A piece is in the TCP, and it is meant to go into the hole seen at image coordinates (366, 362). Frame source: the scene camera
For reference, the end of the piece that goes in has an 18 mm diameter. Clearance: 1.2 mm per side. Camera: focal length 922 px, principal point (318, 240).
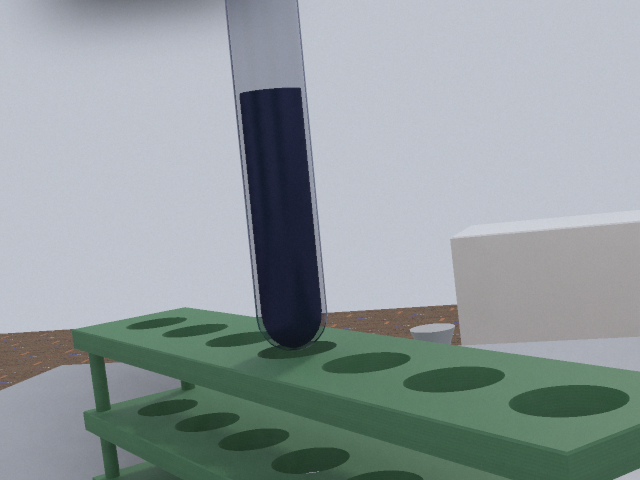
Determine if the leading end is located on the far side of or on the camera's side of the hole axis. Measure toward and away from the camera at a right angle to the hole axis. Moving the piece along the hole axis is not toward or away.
far side
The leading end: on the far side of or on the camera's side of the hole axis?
far side
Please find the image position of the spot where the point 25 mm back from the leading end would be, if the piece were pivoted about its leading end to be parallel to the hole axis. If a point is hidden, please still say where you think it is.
(283, 251)
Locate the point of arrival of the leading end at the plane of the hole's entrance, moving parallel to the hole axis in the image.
(295, 350)
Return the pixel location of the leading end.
(295, 349)
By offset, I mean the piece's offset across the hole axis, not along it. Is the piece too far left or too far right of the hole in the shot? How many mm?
Left, 16.4 mm
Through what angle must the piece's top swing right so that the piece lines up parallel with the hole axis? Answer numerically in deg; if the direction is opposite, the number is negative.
-1.4
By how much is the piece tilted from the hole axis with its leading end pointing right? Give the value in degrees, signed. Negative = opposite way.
-1.4
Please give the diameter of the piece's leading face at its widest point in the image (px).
14
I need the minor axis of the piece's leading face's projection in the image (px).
3
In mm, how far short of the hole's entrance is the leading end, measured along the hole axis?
0.2 mm
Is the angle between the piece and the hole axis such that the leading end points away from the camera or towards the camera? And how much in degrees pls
0.3° away
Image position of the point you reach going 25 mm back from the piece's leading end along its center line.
(285, 251)
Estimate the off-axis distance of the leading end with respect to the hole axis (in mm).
28.9
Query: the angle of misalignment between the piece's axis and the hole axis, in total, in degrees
1.4
